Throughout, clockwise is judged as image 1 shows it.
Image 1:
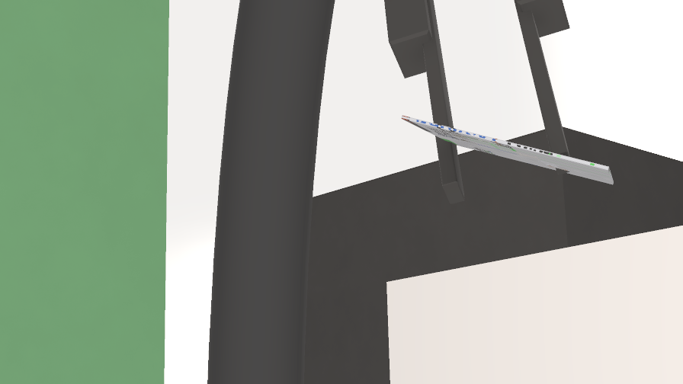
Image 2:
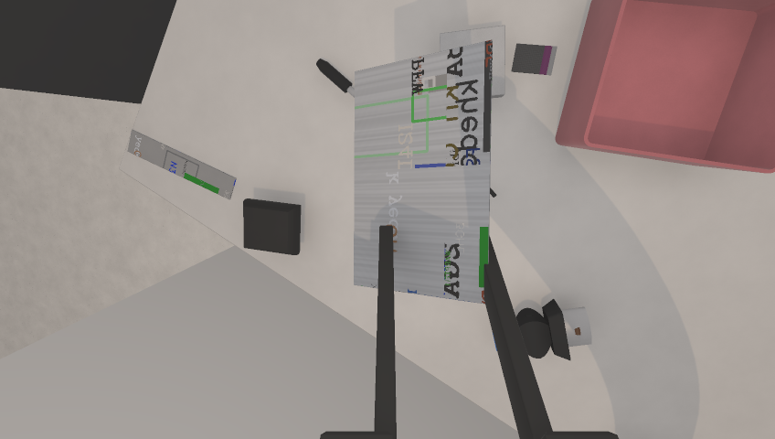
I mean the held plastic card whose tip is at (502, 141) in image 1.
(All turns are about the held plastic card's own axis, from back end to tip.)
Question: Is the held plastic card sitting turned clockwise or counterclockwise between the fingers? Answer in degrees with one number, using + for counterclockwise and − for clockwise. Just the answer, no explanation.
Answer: -30
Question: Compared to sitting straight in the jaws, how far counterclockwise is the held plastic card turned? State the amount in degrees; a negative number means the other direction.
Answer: -30
